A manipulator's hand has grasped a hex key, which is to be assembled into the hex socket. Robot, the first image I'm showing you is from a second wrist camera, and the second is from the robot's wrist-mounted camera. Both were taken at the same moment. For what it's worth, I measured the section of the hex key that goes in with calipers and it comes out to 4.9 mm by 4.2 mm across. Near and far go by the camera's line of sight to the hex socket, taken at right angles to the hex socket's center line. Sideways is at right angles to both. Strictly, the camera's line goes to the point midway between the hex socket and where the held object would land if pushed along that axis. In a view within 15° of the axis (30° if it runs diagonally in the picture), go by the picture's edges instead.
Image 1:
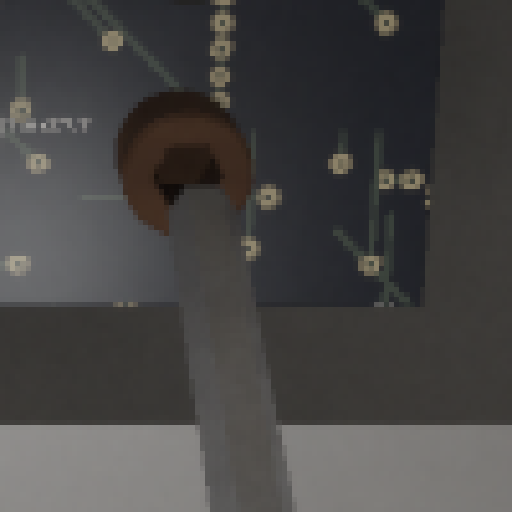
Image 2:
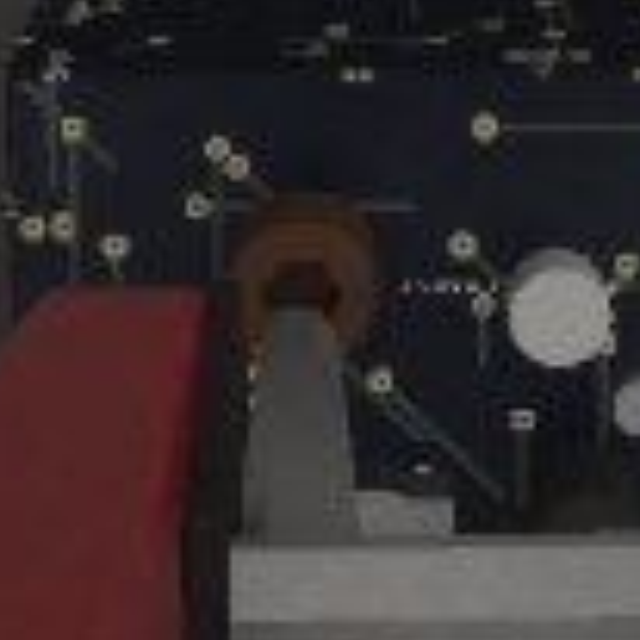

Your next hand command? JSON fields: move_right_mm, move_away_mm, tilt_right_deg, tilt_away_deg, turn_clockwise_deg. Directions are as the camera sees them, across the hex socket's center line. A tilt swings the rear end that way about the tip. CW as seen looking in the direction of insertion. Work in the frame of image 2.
{"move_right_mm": 0.0, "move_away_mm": 0.1, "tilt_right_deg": 0, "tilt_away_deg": 14, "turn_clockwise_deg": 0}
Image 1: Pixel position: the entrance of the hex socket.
[188, 176]
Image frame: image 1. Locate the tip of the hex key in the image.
[202, 210]
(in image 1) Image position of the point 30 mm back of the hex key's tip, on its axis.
[246, 476]
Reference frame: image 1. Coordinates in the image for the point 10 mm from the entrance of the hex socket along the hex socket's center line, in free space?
[205, 215]
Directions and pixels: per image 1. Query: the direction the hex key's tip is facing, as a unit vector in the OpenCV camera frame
[0.03, -0.53, 0.85]
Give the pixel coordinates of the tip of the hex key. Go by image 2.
[298, 343]
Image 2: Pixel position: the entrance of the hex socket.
[301, 296]
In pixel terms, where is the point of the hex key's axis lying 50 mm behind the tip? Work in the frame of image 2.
[299, 499]
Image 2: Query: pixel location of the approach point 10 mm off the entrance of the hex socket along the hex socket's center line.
[298, 357]
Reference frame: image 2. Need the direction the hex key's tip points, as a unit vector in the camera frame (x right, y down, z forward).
[-0.03, 0.09, 1.00]
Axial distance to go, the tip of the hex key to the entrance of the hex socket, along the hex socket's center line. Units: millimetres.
8.2 mm
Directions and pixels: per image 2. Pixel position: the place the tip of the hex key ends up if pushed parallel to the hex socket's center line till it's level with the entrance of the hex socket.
[301, 294]
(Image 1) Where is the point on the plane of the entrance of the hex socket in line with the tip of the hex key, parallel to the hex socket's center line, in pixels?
[188, 178]
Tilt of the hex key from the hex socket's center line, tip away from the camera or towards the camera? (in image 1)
Towards
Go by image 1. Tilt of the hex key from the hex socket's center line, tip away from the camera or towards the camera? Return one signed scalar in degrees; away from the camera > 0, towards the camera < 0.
-13
